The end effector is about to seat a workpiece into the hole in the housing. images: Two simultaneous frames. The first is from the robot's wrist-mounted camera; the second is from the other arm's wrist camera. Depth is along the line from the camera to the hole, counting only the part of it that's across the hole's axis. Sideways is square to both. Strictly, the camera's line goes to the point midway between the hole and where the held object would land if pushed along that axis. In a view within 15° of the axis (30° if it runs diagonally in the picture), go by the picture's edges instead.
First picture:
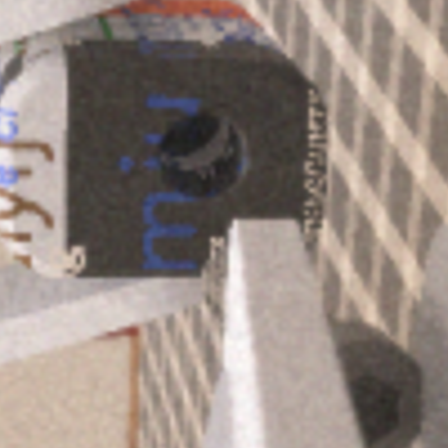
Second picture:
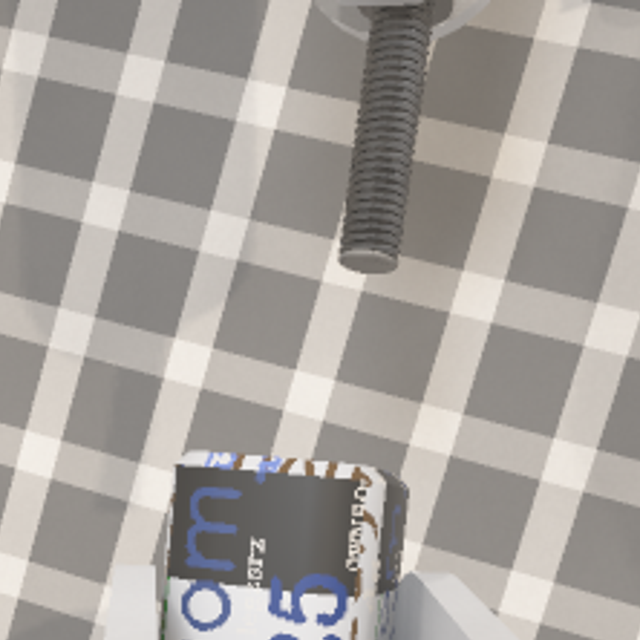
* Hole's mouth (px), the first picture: [202, 157]
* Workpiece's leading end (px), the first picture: [235, 279]
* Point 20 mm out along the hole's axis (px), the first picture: [232, 215]
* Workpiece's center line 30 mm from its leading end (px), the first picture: [364, 410]
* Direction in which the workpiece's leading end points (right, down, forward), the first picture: [-0.29, -0.34, 0.90]
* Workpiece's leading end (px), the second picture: [367, 264]
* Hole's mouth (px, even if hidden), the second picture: [291, 464]
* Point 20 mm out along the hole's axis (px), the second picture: [312, 254]
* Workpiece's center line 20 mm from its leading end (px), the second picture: [396, 57]
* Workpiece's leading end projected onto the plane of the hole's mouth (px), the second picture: [345, 469]
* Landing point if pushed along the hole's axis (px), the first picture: [206, 217]
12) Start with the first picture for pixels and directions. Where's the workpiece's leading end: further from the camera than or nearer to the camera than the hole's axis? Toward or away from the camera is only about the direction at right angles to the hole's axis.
Further
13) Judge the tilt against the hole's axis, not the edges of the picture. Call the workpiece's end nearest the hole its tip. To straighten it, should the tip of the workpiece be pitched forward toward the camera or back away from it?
The tip should be pitched back away from the camera.
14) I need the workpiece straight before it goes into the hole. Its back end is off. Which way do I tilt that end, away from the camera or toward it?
Toward the camera.
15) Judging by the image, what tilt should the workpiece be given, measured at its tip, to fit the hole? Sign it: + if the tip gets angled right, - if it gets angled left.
7.4°
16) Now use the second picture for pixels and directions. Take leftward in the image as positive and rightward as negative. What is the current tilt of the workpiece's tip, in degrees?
2.2°
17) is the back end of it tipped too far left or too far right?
right
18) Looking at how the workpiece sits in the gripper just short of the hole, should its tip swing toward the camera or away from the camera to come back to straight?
Its tip should swing 8.3° away from the camera.
